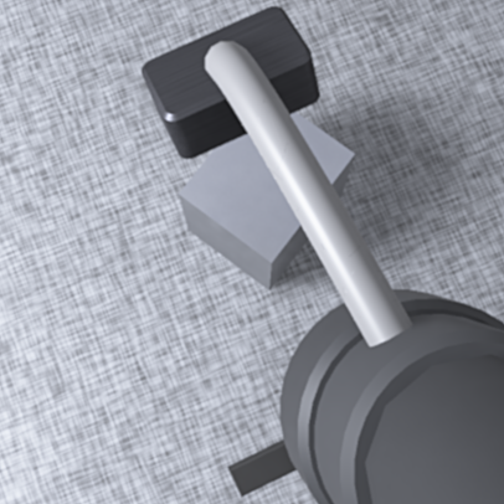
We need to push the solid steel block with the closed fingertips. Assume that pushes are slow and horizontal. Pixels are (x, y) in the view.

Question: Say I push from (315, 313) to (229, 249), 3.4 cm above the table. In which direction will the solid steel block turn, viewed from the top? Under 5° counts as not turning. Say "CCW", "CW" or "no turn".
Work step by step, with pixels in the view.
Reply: In the view, it goes mostly left.
The center of mass is at (266, 194).
The push's line passes below the center of mass.
Pushing left, below the center of mass, turns it clockwise.
Answer: CW
